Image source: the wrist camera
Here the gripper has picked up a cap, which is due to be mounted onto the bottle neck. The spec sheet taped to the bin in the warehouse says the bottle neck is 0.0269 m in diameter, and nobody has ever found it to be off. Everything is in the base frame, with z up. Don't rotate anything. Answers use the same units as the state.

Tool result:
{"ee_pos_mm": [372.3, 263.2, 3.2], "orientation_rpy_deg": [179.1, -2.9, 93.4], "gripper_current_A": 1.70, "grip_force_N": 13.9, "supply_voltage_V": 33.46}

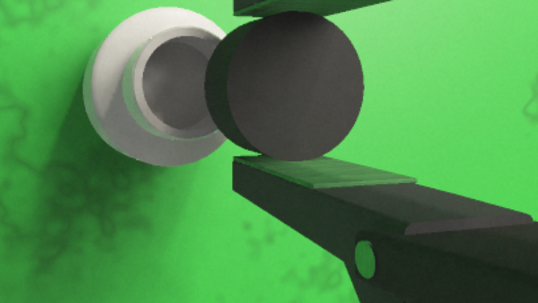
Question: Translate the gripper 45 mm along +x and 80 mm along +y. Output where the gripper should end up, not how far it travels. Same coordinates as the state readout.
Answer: [417.3, 343.2, 3.2]
